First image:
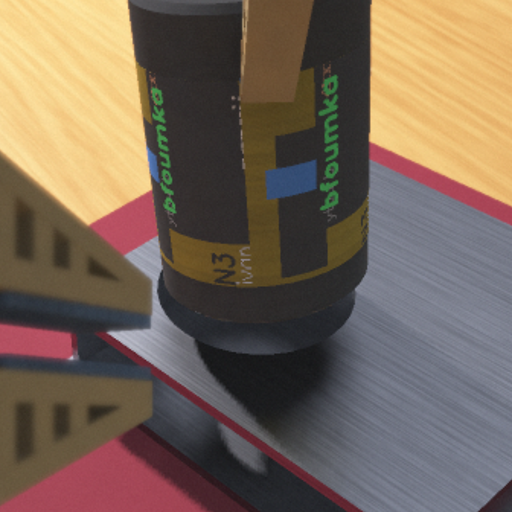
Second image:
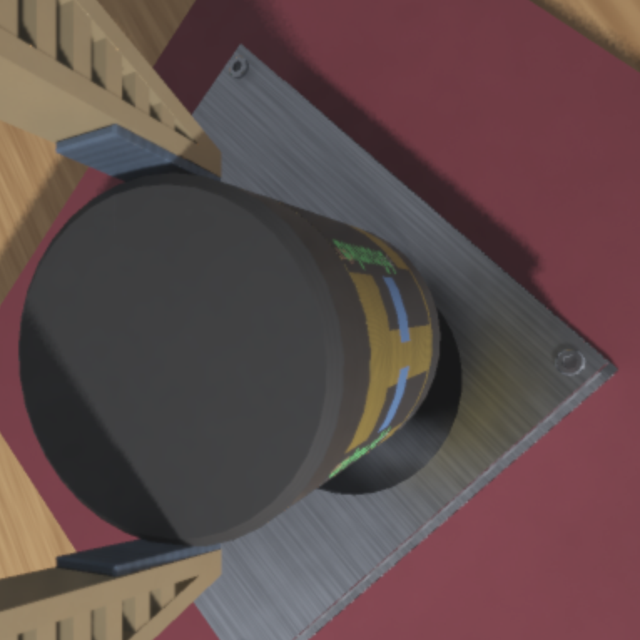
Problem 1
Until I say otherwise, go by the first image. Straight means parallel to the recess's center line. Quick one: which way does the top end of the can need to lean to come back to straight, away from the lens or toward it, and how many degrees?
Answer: Toward the lens, 7°
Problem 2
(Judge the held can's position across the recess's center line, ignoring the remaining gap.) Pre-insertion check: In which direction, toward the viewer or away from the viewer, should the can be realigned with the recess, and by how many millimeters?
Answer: Away from the viewer, 10 mm
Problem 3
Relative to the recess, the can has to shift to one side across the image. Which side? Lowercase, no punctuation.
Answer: left
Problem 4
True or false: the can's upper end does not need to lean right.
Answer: false
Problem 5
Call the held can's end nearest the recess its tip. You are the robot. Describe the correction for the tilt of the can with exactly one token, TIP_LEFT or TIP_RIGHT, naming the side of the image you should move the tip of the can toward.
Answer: TIP_LEFT
